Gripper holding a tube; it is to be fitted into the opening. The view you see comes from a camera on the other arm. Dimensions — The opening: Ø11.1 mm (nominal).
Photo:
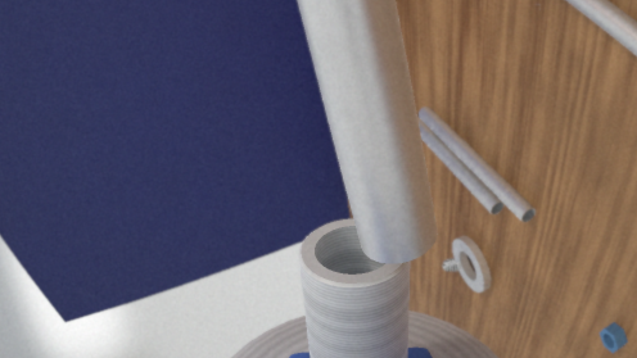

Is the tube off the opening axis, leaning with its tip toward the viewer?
No
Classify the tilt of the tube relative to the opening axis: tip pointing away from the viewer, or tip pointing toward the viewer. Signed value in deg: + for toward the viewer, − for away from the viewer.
-3.0
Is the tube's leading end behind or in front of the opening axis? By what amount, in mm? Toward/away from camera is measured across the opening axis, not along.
6.1 mm in front
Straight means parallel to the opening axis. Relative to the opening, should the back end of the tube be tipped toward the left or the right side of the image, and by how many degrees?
Toward the right side, 9.4 degrees
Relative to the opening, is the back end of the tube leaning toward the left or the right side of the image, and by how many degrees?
Toward the left side, 9.4 degrees
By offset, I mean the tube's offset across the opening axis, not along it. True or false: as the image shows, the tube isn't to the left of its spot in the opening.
True
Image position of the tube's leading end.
(398, 237)
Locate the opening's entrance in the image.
(354, 248)
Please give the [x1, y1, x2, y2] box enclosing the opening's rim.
[314, 225, 394, 274]
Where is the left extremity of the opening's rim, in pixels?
(314, 249)
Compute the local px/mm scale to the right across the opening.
7.2
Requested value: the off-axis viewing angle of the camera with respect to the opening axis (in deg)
51.8
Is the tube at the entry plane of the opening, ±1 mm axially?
No
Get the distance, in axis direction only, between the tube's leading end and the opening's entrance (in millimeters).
6.5
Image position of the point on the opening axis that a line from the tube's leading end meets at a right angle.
(352, 211)
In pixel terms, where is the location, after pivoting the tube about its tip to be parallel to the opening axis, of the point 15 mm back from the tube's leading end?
(398, 131)
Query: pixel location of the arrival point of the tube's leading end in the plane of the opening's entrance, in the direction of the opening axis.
(398, 275)
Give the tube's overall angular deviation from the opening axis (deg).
9.8
